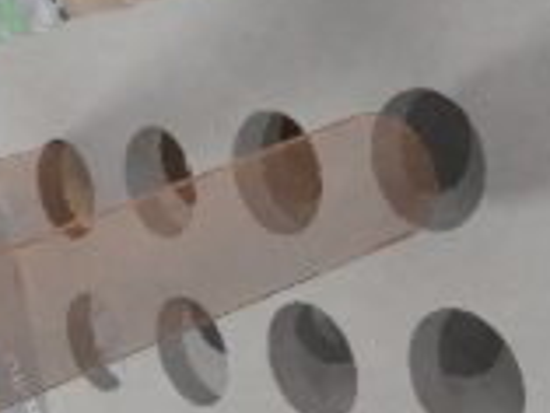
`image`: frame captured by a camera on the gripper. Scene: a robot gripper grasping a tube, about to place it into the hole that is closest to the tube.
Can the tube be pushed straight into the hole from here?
No. Tilt the tube's back end 6° up in the image, pivoting on its leading end. Then push it straight in.
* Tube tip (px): [389, 172]
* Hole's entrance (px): [425, 160]
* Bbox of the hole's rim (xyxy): [371, 88, 485, 231]
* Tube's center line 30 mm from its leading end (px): [103, 288]
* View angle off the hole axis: 46°
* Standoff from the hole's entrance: 5 mm
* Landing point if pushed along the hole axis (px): [430, 162]
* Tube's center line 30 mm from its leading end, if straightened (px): [94, 250]
